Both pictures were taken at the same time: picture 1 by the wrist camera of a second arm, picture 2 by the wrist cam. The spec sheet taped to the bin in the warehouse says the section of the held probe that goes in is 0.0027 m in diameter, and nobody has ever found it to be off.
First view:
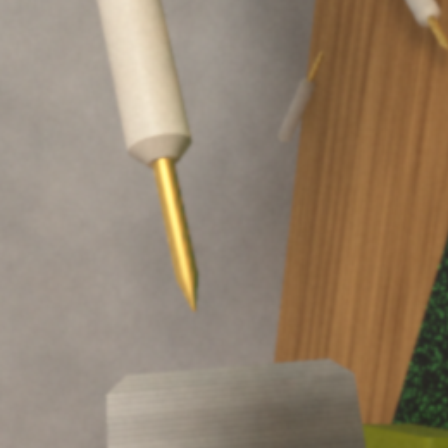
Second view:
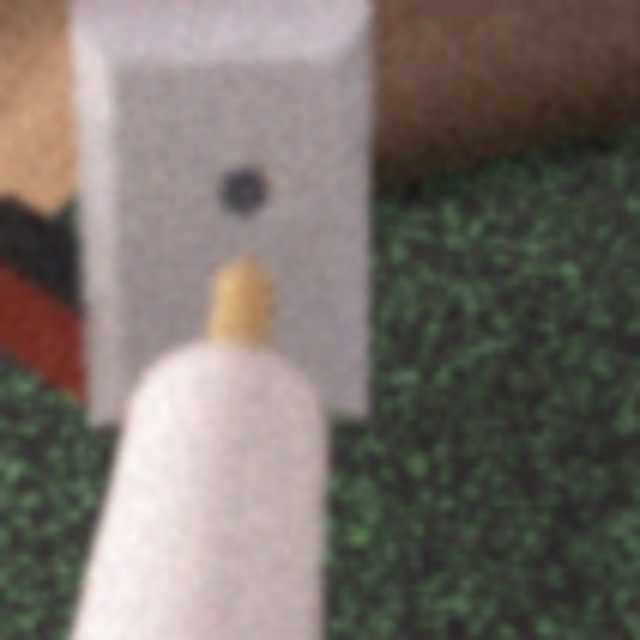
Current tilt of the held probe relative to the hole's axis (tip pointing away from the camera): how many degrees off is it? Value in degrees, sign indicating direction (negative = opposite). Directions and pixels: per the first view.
6
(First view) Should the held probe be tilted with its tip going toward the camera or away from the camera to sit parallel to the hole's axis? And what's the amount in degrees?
6° toward
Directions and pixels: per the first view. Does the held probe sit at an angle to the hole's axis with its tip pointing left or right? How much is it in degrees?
7° right
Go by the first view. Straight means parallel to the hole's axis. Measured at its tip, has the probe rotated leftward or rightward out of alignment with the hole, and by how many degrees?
Rightward, 7°
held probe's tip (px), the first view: [194, 311]
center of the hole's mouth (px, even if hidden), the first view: [199, 376]
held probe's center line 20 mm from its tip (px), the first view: [161, 151]
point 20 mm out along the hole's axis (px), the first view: [187, 212]
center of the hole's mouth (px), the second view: [246, 194]
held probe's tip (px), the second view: [252, 260]
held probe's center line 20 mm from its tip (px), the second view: [228, 429]
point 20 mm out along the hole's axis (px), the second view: [268, 392]
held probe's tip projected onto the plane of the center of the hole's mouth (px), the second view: [245, 194]
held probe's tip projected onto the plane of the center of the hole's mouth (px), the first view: [199, 376]
